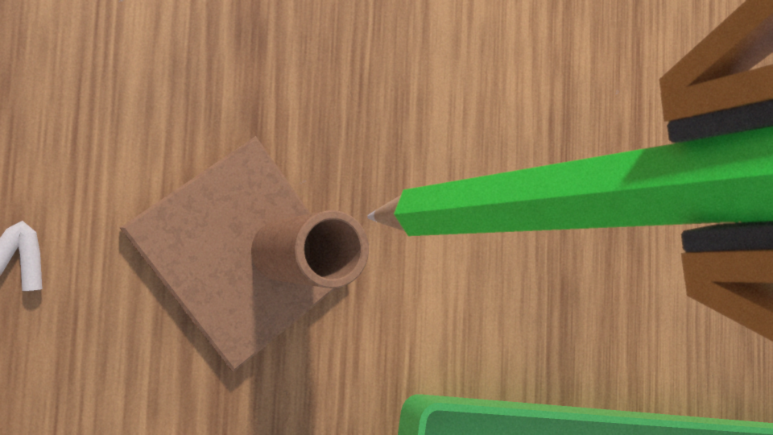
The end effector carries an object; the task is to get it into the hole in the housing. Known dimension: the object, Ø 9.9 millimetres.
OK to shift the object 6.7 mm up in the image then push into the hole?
Not yet. That move goes the wrong way. Swing the object's rear end 4° toward the camera, pivoting on its leading end. Move the object 6.7 mm down in the image. Then slide it straight in.
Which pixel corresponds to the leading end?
[369, 216]
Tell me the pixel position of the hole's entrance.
[333, 249]
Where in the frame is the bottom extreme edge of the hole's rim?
[335, 279]
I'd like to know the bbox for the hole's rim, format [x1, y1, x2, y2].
[304, 219, 361, 279]
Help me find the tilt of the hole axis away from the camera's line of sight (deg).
19°
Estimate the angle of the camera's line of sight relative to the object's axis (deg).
27°
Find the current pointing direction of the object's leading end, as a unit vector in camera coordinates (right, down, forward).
[-0.47, 0.05, 0.88]
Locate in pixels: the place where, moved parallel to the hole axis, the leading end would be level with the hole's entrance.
[327, 222]
